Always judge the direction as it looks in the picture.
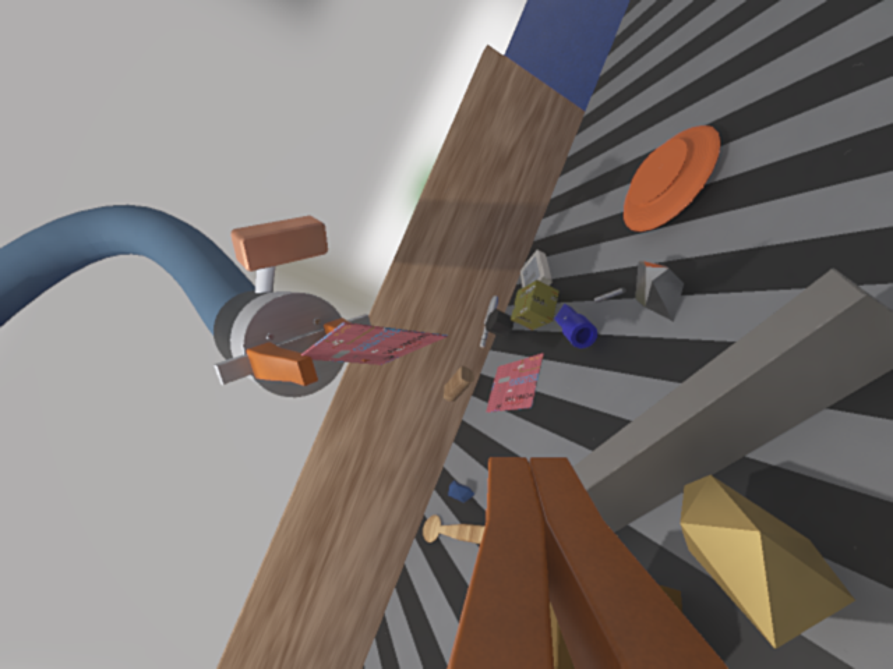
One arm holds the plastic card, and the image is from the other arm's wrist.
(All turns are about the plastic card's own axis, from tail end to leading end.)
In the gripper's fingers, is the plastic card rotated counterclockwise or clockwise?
Clockwise

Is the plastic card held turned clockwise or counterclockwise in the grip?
Clockwise
